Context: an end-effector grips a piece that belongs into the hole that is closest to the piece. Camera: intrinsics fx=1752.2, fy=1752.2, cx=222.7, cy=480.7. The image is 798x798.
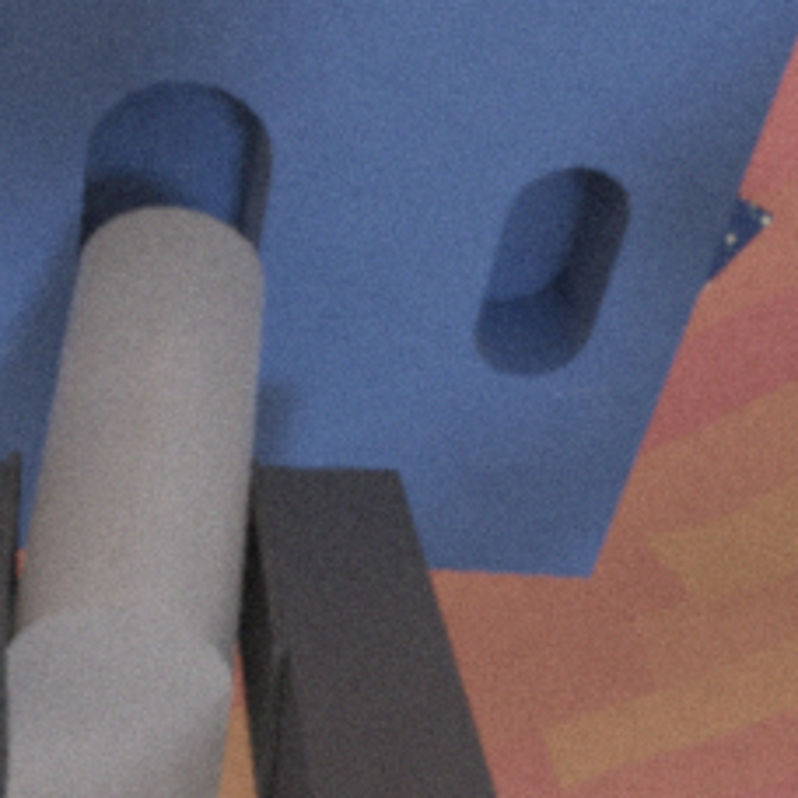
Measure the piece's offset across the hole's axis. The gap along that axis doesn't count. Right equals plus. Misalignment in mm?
-1 mm
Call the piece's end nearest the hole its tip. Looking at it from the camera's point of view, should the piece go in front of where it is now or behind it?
front
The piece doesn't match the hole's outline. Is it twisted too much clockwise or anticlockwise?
anticlockwise
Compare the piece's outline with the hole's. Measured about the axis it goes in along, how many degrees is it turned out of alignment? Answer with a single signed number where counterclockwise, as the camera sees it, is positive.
+3 degrees
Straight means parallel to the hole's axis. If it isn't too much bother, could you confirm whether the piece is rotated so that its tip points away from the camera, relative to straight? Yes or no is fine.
No
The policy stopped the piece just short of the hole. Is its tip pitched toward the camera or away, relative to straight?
Its tip is pitched toward the camera.
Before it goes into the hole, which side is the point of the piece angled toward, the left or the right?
It's angled toward the right.
